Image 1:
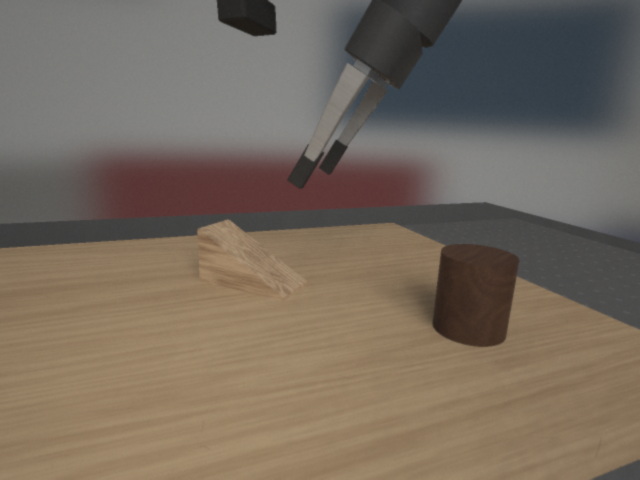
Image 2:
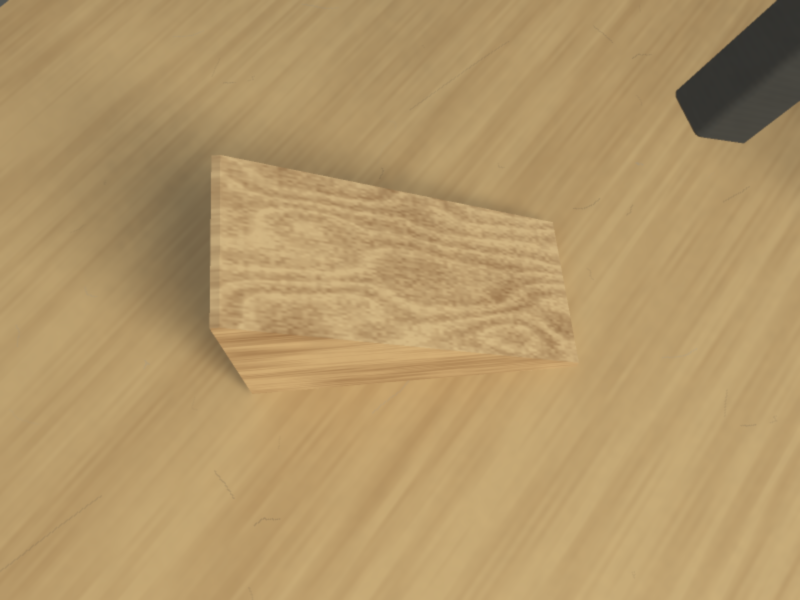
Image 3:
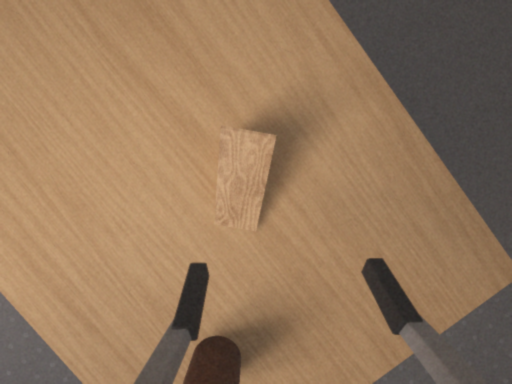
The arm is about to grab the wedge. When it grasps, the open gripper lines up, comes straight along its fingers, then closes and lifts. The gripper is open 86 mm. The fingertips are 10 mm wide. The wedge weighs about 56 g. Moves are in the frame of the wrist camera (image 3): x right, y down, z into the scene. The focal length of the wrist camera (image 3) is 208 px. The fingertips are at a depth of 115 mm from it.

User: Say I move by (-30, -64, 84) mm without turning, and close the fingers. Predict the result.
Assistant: It's held firmly, and lifts cleanly.
